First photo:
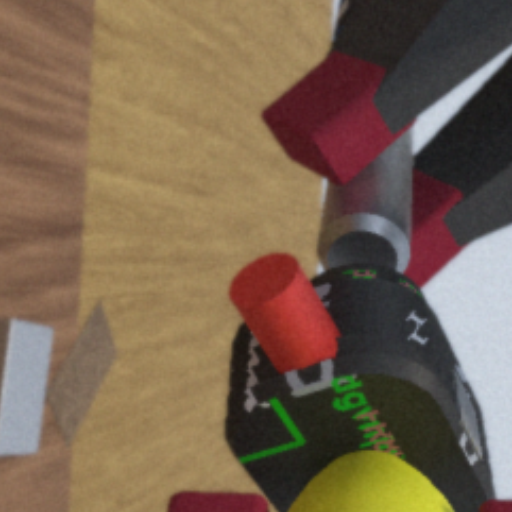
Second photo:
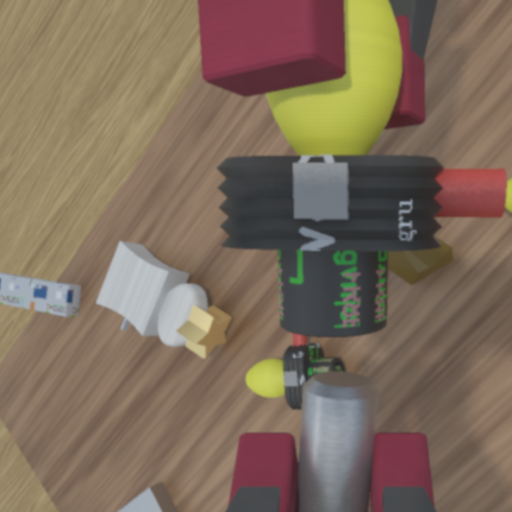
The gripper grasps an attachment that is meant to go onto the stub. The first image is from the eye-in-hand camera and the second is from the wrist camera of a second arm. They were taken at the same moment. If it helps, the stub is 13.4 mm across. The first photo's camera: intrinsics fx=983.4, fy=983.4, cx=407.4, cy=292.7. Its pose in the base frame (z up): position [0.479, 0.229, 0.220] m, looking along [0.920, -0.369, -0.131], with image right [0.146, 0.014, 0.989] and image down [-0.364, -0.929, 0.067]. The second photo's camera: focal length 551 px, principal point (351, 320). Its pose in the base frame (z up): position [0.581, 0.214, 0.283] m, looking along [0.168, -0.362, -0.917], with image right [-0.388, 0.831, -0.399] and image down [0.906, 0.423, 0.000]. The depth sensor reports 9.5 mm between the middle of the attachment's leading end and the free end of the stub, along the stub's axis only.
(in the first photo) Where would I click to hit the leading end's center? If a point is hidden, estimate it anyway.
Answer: (359, 315)
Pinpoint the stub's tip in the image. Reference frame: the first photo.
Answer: (362, 259)
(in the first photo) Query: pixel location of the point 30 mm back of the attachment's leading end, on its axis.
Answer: (367, 494)
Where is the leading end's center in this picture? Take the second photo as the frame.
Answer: (333, 324)
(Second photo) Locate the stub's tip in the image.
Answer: (341, 378)
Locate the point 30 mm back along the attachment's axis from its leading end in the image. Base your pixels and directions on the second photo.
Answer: (332, 145)
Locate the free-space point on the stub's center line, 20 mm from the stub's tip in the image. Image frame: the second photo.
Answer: (350, 265)
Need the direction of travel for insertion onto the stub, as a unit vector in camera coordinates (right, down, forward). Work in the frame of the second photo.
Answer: [-0.07, 0.98, 0.17]
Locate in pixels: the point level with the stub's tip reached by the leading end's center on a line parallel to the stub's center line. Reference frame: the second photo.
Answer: (329, 376)
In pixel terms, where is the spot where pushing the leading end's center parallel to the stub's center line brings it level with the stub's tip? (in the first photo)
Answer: (363, 272)
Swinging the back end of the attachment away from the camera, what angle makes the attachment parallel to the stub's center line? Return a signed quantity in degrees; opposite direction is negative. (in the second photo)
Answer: 3
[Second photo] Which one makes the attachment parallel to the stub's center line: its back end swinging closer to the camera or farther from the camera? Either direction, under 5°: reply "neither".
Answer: neither
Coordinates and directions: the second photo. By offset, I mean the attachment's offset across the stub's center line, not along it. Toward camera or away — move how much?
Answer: 1 mm toward the camera.
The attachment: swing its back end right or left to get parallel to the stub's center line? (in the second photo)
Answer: right
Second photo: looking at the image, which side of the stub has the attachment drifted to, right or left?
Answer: left
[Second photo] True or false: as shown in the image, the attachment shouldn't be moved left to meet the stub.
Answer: True
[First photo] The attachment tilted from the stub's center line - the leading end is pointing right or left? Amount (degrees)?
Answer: left, 5°
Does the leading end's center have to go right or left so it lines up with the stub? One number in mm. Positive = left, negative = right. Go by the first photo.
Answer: 0
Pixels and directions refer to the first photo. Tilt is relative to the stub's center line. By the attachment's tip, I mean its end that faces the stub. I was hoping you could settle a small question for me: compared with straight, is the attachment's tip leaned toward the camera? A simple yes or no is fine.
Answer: Yes
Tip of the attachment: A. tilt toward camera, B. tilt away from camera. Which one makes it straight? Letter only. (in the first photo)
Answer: B
